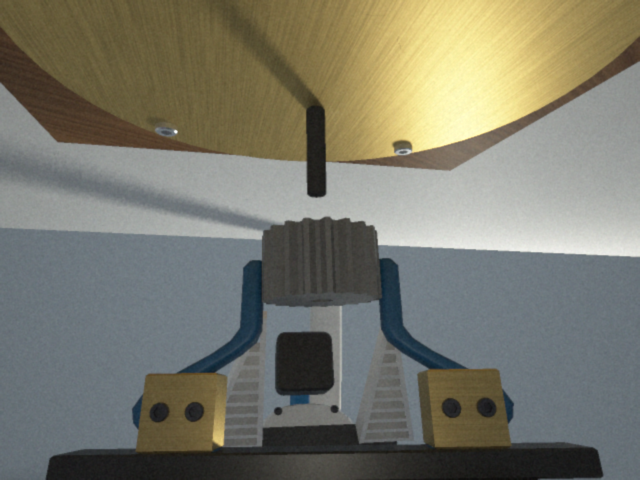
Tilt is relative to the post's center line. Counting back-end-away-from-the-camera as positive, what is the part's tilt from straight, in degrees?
-6 degrees
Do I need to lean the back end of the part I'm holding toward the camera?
No.
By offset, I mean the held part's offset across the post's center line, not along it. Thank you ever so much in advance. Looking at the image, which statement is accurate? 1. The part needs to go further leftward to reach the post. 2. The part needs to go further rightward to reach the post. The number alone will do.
1
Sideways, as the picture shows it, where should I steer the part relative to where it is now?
Further left
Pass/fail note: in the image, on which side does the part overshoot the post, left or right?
Right
